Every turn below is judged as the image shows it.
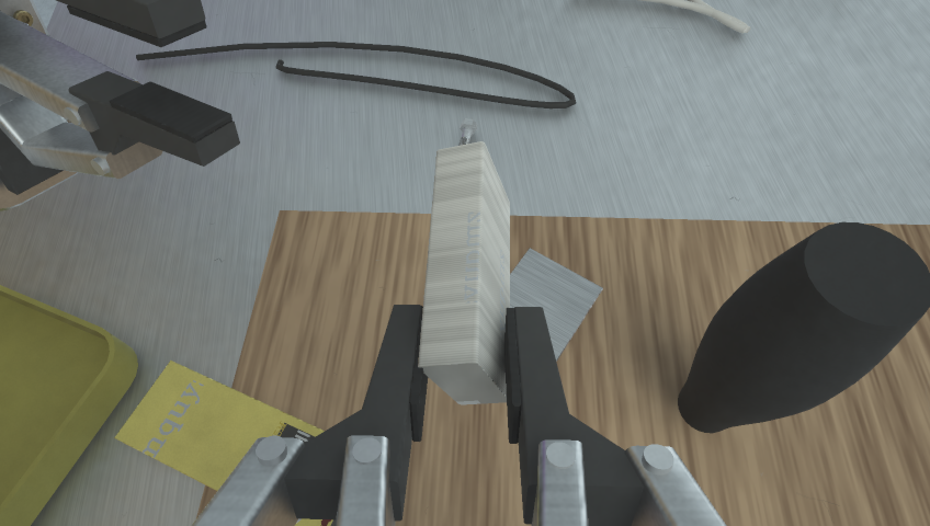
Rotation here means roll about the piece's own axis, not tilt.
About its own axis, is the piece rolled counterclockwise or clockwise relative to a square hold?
Counterclockwise
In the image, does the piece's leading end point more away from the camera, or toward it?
Away
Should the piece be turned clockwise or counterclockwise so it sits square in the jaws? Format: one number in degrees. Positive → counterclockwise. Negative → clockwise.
-18
